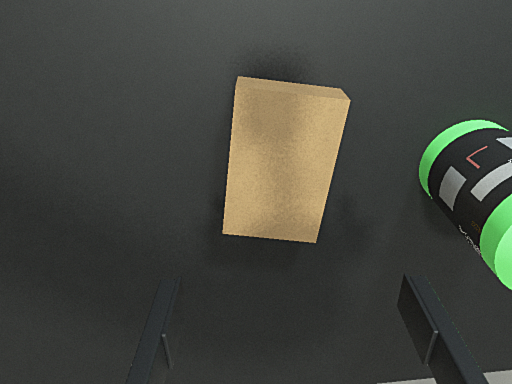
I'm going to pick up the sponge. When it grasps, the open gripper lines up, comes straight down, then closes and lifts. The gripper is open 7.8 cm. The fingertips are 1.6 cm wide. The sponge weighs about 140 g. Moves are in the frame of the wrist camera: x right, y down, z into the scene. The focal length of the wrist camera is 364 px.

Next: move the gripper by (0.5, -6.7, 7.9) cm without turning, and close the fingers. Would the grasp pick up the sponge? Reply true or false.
false

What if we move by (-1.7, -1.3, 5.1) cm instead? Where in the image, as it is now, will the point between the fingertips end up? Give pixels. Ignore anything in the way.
(248, 238)

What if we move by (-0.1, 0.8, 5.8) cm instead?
(278, 276)

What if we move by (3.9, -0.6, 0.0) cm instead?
(399, 273)

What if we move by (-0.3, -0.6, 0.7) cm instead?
(282, 269)

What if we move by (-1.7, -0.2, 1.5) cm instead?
(246, 275)

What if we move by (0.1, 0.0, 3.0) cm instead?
(287, 273)

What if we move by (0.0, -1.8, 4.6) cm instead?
(282, 229)

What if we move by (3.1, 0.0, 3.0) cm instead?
(355, 272)
